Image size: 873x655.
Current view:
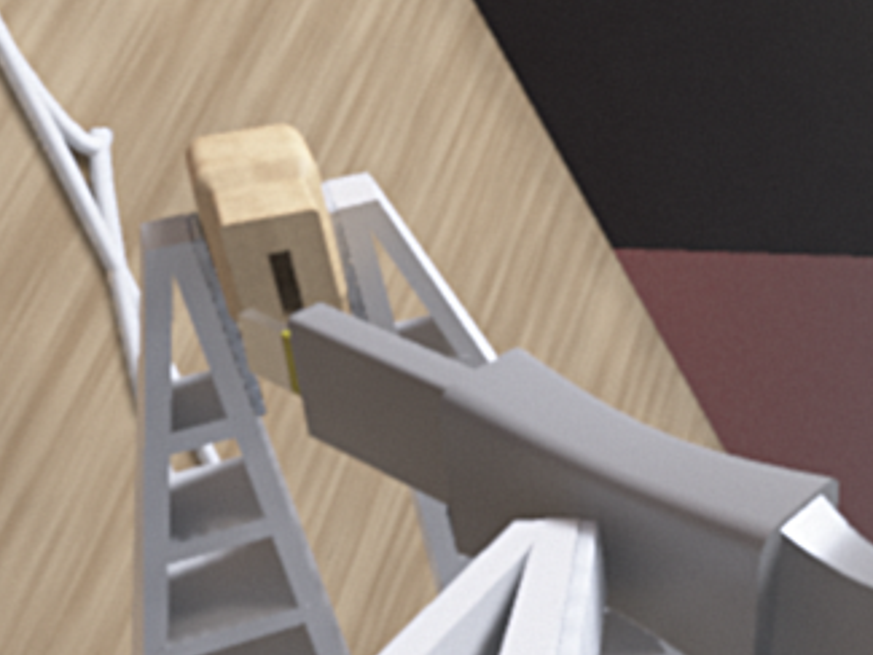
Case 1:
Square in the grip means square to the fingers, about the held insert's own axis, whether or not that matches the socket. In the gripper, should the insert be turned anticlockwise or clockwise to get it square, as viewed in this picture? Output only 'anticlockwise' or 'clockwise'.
anticlockwise

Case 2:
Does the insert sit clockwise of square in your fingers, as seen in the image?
Yes

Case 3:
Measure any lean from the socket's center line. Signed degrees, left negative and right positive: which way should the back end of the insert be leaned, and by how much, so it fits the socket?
-32°

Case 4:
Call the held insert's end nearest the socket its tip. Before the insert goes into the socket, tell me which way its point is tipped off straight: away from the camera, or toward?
Toward

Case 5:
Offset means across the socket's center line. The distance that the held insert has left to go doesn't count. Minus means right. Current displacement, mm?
4.3 mm

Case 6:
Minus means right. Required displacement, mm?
-4.3 mm

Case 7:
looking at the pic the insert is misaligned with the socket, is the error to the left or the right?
to the left
